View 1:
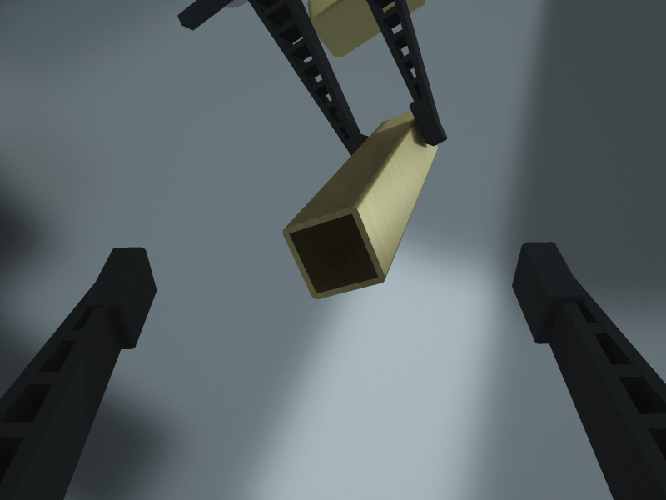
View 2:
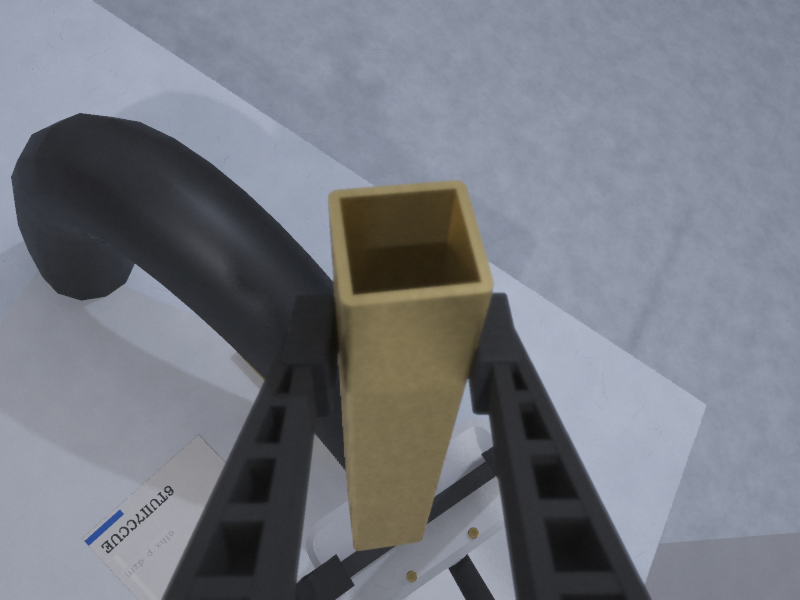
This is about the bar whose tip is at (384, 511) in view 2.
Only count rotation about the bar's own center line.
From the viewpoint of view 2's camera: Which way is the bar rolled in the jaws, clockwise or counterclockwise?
Counterclockwise

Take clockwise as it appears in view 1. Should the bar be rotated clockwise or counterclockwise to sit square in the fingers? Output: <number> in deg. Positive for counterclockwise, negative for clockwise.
8

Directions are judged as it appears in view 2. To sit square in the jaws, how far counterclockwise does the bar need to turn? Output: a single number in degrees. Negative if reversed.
-8

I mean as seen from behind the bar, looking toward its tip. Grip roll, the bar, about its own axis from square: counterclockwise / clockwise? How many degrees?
Counterclockwise, 8 degrees
